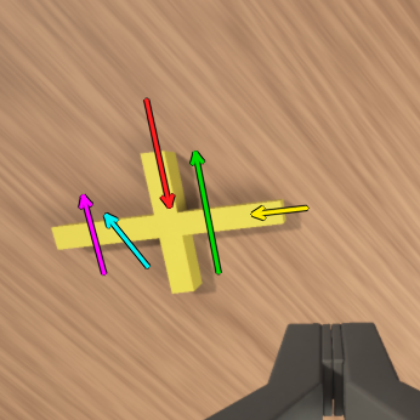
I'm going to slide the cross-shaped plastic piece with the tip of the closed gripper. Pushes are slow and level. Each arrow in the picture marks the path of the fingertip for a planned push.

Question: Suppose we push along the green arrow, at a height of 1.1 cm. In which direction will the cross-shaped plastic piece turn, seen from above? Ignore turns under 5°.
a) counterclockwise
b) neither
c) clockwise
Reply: a

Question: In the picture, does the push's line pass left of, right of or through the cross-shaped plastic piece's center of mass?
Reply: Right of it

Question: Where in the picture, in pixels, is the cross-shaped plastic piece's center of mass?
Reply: [173, 223]

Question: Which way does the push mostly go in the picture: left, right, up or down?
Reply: up

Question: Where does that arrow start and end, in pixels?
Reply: From [218, 272] to [195, 153]
